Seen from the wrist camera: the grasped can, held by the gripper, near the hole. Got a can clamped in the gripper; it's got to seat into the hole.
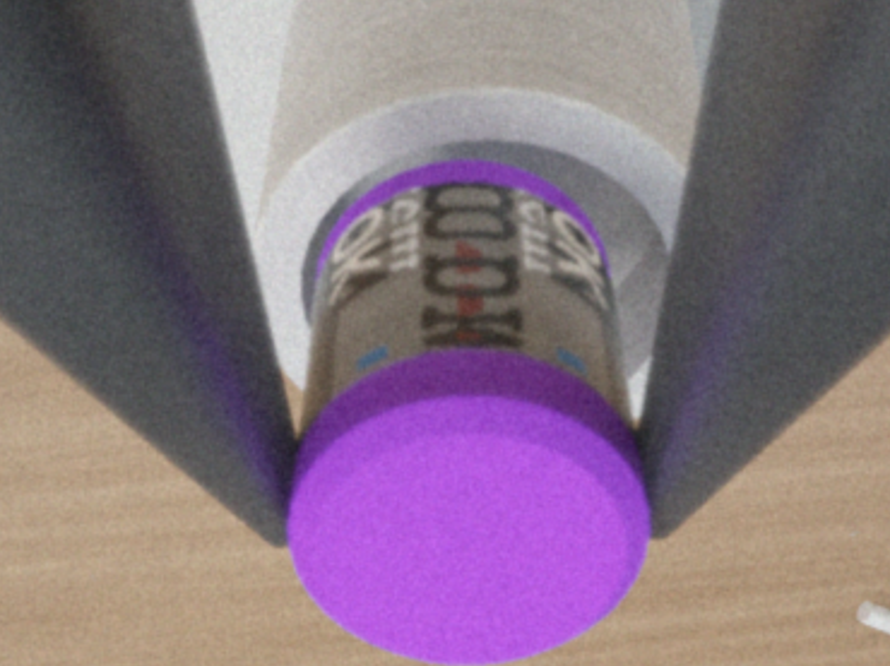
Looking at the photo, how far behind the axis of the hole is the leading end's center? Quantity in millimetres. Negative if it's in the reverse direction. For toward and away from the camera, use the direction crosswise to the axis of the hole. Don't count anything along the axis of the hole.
-3.6
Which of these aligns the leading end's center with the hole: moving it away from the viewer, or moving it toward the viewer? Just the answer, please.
away
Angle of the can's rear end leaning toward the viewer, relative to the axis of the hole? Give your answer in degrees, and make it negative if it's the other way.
8
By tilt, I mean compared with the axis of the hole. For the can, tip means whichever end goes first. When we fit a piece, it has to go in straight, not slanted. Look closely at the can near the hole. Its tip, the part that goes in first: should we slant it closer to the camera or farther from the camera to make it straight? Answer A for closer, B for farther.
A
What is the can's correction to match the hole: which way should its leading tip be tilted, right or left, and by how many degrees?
Right, 2 degrees
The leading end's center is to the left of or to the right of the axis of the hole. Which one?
left
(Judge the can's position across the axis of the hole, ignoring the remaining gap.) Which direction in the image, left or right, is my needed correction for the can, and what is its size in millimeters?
Right, 2.4 mm
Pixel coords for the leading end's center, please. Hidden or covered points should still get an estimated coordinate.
(463, 285)
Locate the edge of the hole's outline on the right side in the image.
(672, 303)
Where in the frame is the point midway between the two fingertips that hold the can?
(468, 506)
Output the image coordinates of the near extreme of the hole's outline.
(490, 139)
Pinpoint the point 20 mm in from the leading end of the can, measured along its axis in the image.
(465, 405)
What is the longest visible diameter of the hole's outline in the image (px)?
373
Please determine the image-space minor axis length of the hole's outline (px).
289
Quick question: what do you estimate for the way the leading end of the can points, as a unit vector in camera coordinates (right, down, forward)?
[0.00, -0.71, 0.70]
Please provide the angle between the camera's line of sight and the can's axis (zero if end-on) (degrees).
32
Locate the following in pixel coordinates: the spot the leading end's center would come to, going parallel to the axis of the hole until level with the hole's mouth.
(463, 273)
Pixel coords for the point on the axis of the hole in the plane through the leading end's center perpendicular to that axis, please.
(486, 313)
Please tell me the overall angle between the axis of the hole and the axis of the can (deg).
8
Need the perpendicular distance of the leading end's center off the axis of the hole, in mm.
4.3
